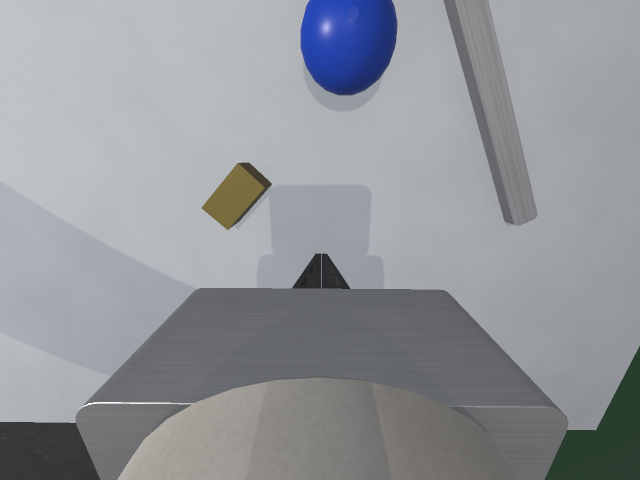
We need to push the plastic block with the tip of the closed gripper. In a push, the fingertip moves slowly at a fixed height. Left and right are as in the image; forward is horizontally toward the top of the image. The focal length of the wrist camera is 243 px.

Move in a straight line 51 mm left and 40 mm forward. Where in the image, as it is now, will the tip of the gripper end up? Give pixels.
(243, 202)

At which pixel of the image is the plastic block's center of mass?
(238, 195)

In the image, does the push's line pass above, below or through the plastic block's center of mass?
Through it

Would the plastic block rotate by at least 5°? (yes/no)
no

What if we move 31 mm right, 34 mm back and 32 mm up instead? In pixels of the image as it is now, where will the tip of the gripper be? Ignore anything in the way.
(371, 328)

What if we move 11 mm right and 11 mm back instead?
(336, 272)

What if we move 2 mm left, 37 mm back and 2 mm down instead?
(318, 302)

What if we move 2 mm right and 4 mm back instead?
(323, 263)

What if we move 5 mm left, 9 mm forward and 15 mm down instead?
(314, 239)
